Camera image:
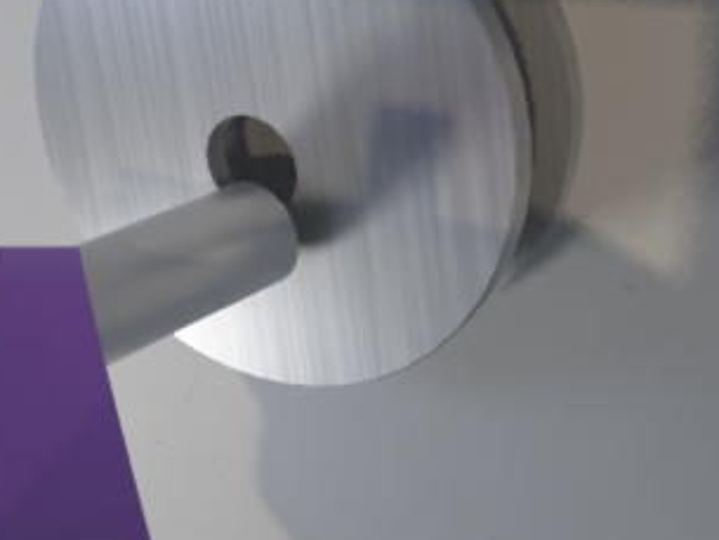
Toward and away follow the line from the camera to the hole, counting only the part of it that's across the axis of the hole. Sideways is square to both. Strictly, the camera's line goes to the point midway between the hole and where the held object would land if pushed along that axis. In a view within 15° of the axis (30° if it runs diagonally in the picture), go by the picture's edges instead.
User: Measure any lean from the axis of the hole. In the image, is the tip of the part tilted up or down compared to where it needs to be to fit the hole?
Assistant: down
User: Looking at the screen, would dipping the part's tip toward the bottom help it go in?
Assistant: No
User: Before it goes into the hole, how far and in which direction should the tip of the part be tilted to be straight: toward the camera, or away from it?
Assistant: 5.9° away from the camera
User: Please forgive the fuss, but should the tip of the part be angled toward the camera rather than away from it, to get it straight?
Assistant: No
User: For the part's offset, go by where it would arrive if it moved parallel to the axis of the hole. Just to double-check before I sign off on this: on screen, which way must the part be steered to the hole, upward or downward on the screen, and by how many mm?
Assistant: Upward, 12.0 mm
